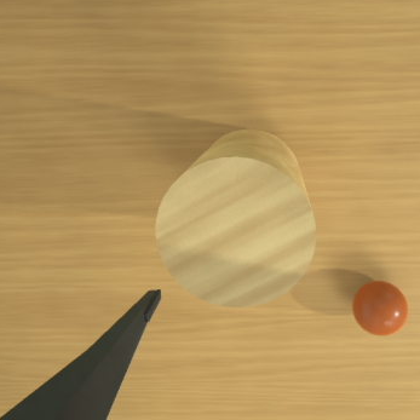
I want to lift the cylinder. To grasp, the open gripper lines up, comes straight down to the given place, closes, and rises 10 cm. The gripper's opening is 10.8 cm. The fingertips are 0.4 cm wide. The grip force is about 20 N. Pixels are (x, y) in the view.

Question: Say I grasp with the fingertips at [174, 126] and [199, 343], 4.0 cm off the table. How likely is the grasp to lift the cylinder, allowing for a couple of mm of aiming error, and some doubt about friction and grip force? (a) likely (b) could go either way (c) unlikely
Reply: c
